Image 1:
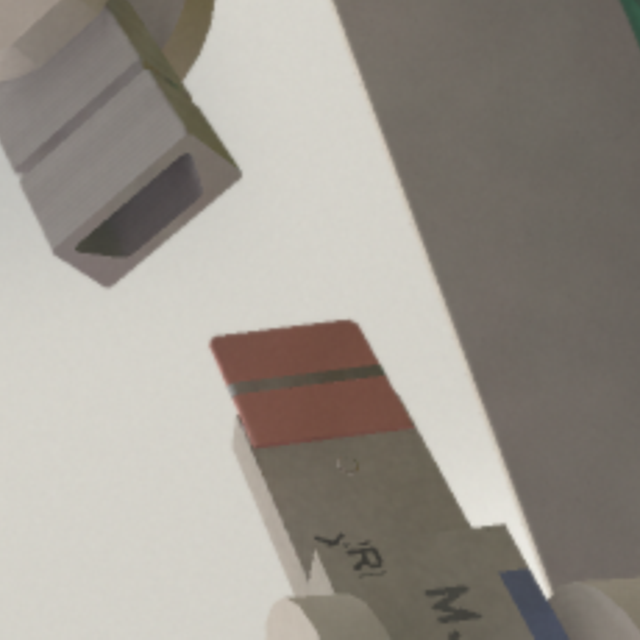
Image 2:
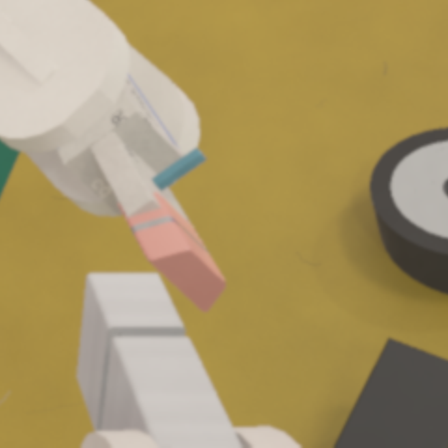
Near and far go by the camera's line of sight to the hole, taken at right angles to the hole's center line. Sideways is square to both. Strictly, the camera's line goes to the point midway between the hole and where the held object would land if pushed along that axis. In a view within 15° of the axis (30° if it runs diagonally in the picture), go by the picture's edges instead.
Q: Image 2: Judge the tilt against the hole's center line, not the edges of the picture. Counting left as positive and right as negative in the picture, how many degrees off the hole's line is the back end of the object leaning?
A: 2°
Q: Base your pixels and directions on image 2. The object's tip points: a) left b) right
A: b
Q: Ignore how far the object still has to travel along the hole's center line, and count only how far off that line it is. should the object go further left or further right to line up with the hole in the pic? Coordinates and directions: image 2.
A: further left
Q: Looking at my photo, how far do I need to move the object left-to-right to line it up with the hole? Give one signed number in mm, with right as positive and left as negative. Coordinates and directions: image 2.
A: -9.7 mm
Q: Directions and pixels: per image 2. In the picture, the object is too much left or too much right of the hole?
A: Too much right
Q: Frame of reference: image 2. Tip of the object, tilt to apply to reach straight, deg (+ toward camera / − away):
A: 5°
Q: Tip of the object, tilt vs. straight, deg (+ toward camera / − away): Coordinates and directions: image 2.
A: -5°
